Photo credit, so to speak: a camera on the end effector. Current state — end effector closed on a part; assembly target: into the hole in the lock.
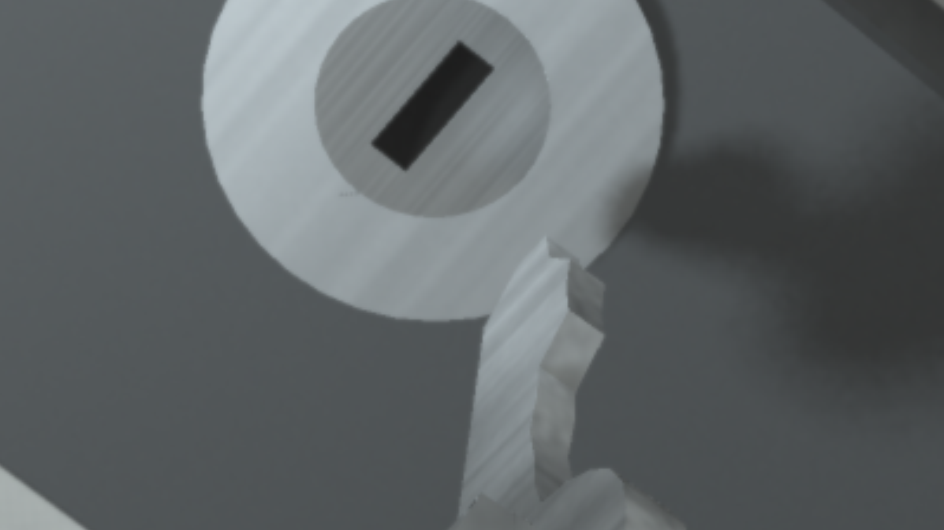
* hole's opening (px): (432,106)
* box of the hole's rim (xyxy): [369, 39, 495, 171]
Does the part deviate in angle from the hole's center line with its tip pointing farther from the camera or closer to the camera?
closer
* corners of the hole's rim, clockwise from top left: (459,39), (495,68), (405,171), (369,143)
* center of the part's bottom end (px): (549,261)
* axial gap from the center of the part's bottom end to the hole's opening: 10 mm
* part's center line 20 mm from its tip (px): (527,491)
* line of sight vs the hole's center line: 19°
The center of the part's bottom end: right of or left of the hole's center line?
right
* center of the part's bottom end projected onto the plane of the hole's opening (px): (548,196)
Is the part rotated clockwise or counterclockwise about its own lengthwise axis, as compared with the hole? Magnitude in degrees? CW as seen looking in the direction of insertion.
counterclockwise, 1°
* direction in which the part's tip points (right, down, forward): [0.08, -0.38, 0.92]
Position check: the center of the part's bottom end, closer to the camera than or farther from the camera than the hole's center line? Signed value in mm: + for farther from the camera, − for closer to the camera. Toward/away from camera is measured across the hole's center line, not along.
5
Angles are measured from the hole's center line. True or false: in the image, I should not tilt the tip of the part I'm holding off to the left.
False
